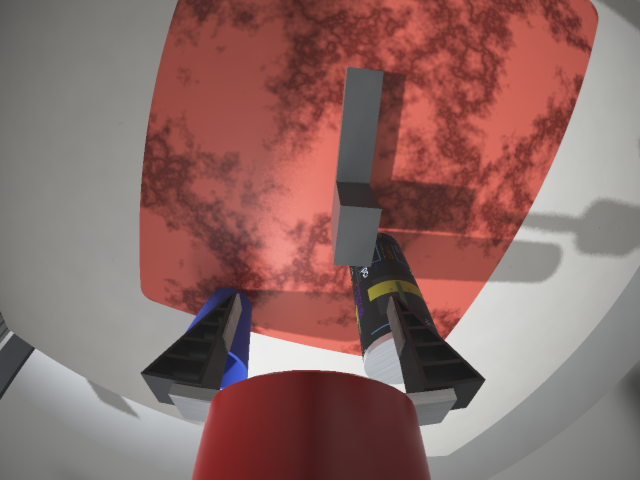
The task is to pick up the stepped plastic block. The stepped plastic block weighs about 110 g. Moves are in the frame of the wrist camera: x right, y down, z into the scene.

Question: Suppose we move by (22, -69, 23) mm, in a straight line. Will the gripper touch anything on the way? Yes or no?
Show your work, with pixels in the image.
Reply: Path of the gripper's tip: (314, 304) to (353, 175)
Height above the table: 138 mm to 85 mm
Nothing is in the way.
Answer: No

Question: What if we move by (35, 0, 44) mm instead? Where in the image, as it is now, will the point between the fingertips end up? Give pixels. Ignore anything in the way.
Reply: (370, 288)

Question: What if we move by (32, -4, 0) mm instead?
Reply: (379, 295)

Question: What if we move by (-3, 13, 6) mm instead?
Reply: (308, 326)

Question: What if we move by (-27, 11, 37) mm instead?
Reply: (272, 307)

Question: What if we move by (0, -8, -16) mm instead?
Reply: (313, 294)

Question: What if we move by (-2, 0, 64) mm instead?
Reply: (312, 284)

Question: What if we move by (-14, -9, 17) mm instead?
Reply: (289, 282)

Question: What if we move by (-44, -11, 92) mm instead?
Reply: (261, 266)
